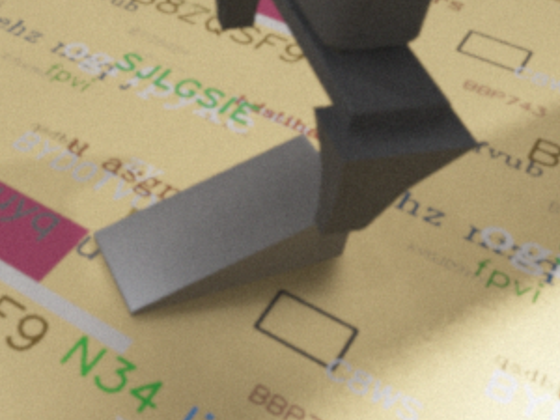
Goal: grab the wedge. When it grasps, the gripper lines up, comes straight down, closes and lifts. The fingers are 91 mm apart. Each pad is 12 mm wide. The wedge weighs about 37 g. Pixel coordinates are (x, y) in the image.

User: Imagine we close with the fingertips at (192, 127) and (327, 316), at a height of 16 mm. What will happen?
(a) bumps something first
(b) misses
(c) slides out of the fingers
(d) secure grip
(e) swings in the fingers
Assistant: d
